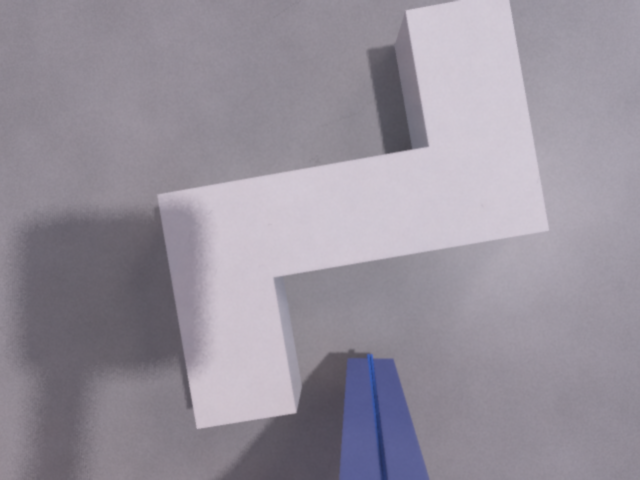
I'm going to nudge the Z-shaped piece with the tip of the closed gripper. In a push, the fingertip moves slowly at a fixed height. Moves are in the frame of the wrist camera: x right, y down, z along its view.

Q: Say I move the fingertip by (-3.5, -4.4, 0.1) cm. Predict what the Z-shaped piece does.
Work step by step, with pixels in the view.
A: The push goes from (368, 375) to (244, 219).
In the view, it goes mostly up.
The center of mass is at (349, 214).
The push's line passes left of the center of mass.
Pushing up, left of the center of mass, turns it clockwise.
Answer: It slides, and turns clockwise by about 25° (seen from above).
